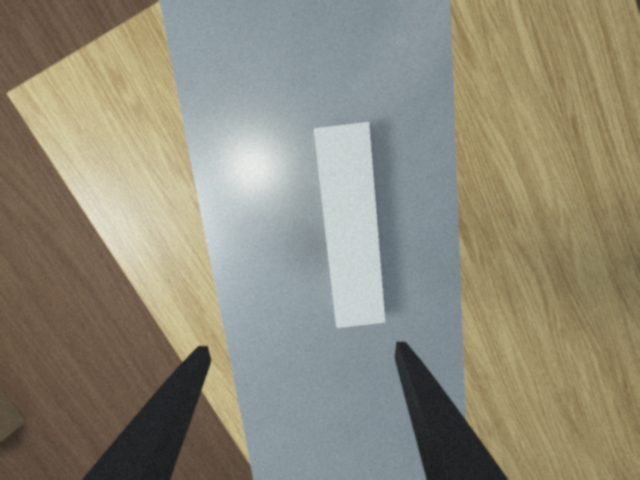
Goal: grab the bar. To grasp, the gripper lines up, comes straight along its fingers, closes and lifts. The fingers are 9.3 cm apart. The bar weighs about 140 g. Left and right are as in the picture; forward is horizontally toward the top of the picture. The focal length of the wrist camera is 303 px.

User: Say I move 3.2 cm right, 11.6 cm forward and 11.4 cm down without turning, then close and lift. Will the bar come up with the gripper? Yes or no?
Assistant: No

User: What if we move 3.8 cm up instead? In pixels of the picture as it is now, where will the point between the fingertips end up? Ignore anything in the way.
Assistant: [297, 405]

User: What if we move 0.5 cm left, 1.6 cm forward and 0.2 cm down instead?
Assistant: [291, 318]
